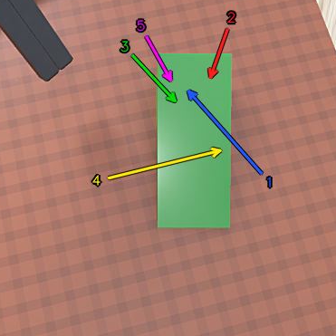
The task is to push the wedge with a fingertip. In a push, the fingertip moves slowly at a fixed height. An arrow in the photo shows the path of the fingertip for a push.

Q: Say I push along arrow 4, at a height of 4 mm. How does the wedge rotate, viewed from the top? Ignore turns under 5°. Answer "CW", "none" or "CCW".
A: CCW
